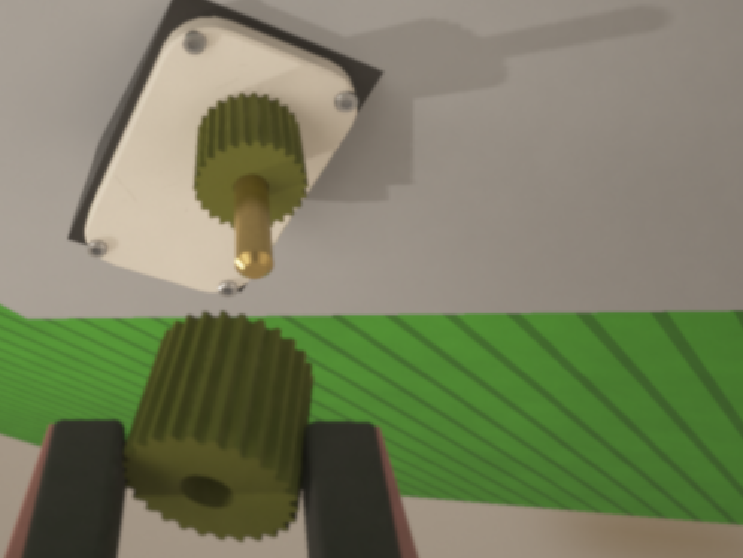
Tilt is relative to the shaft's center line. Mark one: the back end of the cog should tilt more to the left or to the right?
right
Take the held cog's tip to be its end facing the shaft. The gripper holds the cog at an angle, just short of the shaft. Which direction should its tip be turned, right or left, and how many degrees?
Left, 12 degrees
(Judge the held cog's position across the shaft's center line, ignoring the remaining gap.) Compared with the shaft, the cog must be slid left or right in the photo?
Right
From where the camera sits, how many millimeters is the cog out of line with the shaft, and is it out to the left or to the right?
4 mm, to the left
